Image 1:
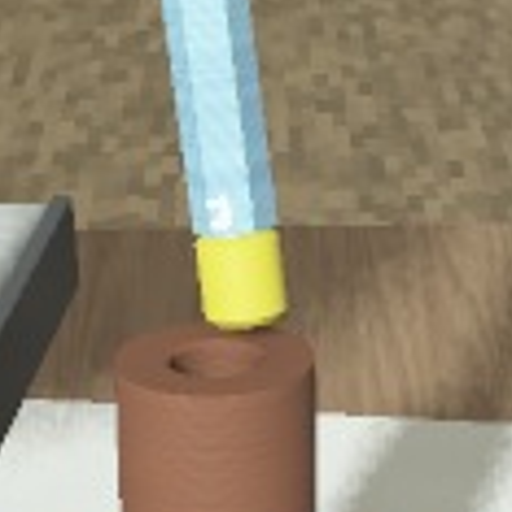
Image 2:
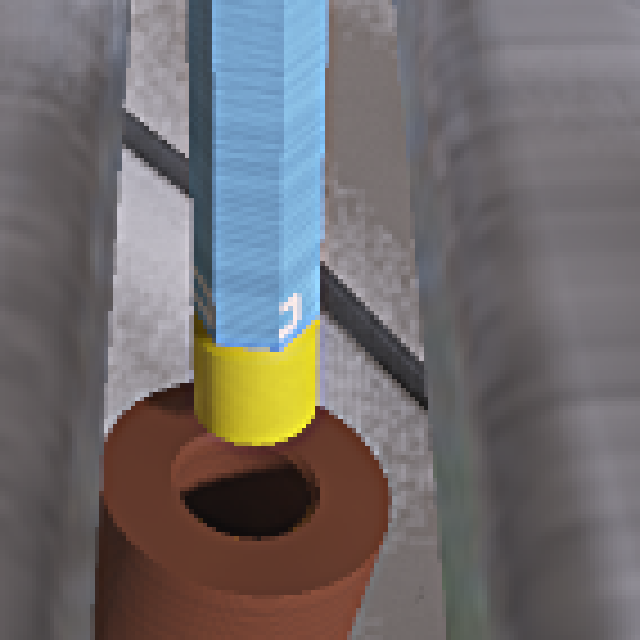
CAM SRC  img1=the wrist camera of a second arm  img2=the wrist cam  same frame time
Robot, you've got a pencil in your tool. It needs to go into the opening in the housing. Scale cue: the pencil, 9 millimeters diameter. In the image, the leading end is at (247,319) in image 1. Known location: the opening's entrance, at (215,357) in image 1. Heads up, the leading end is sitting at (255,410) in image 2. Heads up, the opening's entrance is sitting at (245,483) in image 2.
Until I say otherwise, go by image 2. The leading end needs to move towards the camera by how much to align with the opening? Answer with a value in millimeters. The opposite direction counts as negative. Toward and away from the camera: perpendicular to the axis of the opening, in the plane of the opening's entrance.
4.3
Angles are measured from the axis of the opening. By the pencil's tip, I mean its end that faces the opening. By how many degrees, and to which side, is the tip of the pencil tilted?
10° to the right
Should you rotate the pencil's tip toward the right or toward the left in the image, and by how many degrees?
Toward the left, 10°
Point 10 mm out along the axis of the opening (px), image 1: (212,272)
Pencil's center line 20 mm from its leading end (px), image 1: (224,141)
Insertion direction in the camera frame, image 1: [-0.03, 0.94, 0.35]
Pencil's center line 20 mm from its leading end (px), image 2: (255,207)
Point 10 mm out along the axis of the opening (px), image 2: (272,390)
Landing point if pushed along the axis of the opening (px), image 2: (246,441)
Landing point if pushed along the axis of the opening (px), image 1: (248,348)
